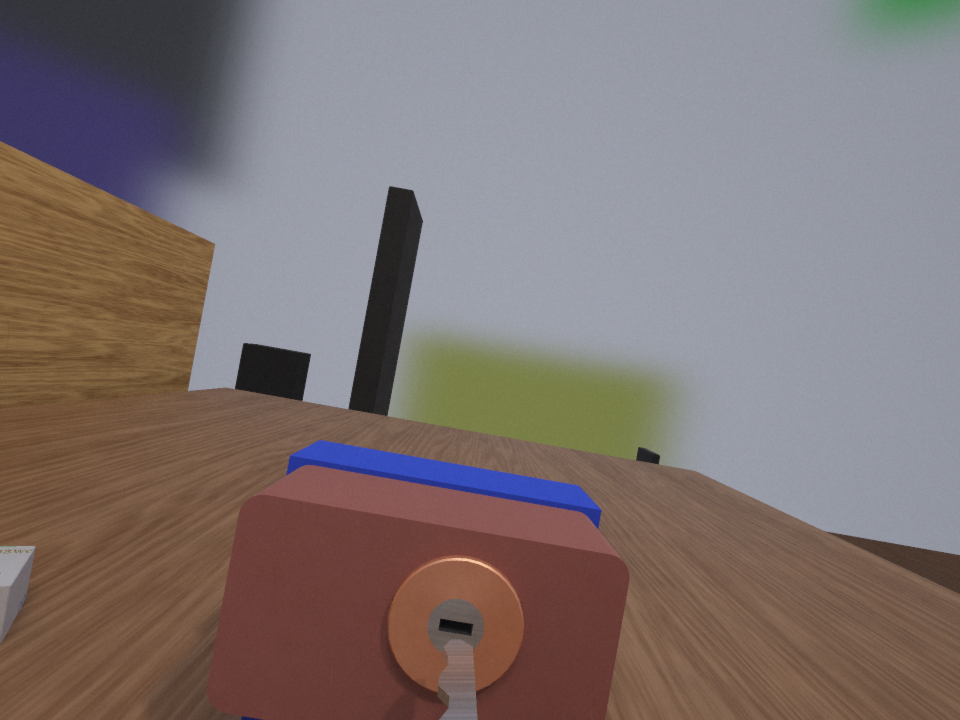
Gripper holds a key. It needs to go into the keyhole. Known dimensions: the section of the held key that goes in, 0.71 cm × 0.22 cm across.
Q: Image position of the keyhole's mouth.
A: (455, 627)
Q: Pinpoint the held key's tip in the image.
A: (455, 644)
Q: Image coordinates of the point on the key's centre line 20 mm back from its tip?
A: (456, 702)
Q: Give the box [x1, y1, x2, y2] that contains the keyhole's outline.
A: [438, 618, 473, 636]
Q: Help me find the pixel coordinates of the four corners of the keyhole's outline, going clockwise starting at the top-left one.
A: (440, 618), (473, 623), (471, 636), (438, 630)
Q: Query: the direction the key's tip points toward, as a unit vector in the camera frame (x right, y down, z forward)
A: [-0.05, 0.00, 1.00]
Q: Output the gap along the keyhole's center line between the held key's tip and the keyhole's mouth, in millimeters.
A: 7.7 mm
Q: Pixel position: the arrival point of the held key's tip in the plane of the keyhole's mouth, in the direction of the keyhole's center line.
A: (456, 627)
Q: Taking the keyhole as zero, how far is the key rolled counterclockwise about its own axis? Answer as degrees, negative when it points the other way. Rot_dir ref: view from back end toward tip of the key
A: 9.0
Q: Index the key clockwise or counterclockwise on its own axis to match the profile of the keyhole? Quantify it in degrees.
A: clockwise, 9.0°
